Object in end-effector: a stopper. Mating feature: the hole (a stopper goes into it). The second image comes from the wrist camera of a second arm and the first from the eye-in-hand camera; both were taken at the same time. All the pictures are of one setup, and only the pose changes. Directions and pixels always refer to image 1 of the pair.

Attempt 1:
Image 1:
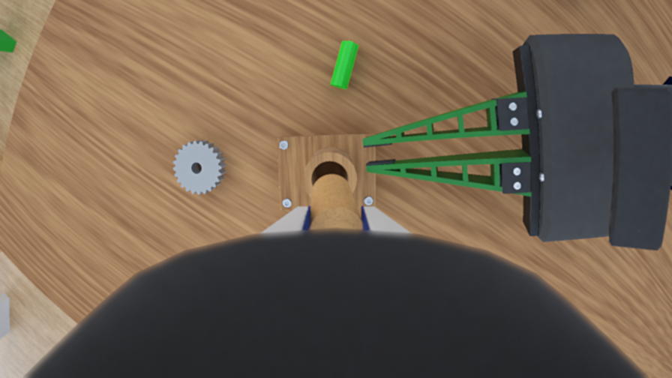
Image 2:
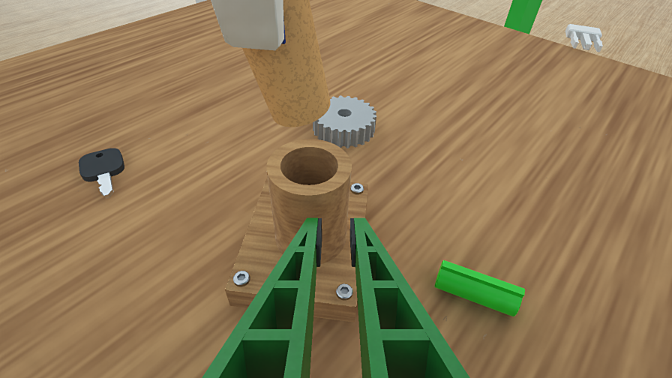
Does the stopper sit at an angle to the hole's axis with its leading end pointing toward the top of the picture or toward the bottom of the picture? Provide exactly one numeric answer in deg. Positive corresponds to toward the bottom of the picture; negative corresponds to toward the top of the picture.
-12.7

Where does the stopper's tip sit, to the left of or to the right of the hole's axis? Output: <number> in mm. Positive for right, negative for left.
1.4

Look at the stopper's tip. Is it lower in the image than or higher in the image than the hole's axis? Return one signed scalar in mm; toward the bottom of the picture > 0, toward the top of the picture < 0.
2.1
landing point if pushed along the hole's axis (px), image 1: [332, 182]

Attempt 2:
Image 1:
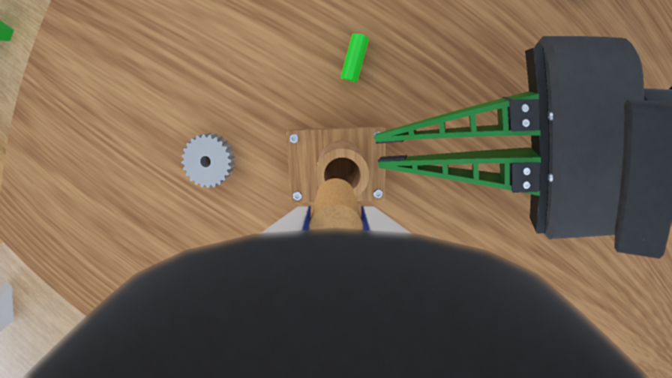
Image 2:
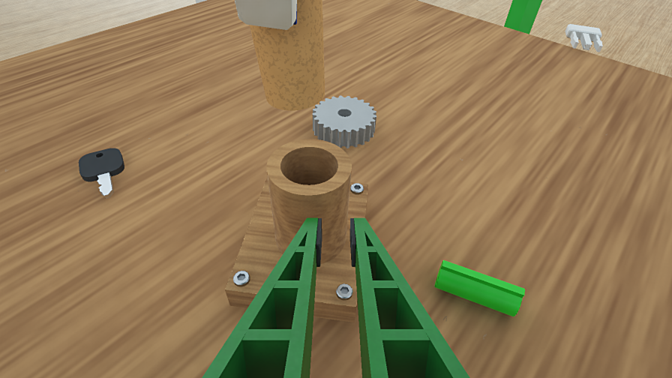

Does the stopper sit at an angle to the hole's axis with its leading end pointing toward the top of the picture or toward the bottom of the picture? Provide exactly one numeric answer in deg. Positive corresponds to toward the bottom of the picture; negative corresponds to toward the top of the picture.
-4.0

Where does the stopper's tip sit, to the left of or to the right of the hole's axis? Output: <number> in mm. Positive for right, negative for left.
-3.9

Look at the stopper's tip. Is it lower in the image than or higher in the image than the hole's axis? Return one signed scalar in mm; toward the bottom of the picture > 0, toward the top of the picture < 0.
5.1
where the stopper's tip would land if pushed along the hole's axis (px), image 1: [335, 183]
